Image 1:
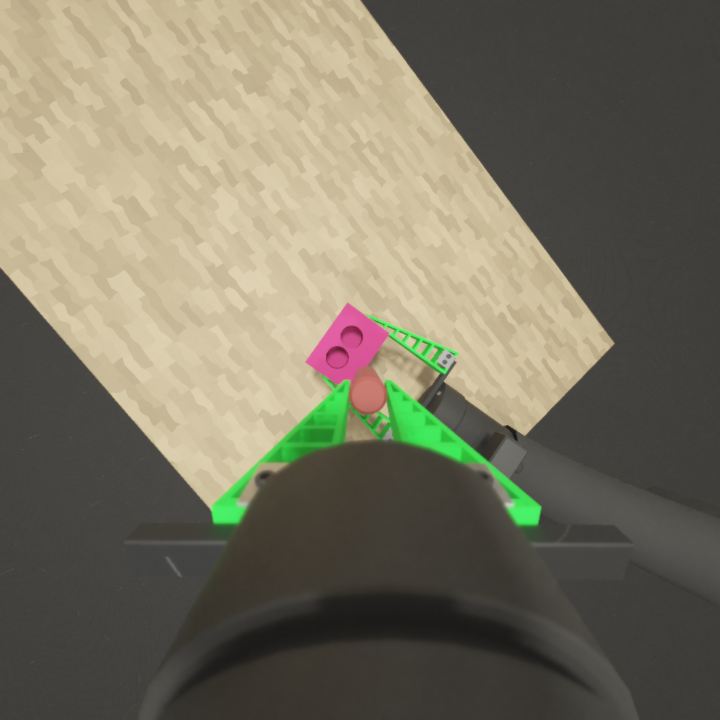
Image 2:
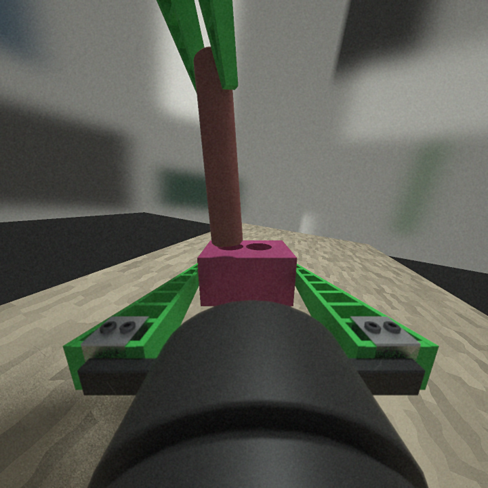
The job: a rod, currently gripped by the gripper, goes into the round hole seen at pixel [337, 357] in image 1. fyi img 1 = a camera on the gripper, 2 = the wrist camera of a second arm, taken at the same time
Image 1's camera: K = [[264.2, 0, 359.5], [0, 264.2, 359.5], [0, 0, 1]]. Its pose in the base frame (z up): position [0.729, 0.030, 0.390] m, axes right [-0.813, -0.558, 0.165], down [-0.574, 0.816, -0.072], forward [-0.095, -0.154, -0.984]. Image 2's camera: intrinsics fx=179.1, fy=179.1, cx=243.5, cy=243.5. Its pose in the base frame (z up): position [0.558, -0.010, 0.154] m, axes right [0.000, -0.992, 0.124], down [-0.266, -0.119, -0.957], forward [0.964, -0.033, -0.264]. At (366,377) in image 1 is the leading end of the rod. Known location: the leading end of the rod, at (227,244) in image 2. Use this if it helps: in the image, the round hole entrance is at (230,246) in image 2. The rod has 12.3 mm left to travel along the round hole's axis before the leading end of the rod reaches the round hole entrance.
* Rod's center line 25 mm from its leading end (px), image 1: (366,379)
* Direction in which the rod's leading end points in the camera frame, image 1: [0.01, -0.03, 1.00]
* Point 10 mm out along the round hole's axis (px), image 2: (230,236)
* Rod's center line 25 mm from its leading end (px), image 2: (224,210)
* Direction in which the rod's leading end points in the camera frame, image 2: [0.07, 0.98, 0.18]
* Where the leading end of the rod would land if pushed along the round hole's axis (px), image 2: (228,259)
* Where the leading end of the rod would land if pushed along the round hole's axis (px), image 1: (364,375)

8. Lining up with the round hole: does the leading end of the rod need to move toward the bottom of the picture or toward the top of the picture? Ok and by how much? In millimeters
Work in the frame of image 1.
20.3 mm up

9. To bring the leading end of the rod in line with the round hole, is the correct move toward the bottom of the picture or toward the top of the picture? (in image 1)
Up

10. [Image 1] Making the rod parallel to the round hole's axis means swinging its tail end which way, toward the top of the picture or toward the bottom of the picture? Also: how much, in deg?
0°

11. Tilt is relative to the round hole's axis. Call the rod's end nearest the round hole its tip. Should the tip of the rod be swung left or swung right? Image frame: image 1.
It should be swung left.

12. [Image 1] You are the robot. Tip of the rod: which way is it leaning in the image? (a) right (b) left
a

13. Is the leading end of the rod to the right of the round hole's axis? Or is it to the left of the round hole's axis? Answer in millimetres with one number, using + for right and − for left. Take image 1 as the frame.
30.1

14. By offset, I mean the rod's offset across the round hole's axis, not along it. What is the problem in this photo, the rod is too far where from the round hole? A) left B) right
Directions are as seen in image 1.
B

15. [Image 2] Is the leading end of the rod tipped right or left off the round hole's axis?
Right

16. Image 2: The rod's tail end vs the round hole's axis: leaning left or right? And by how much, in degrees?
3° left
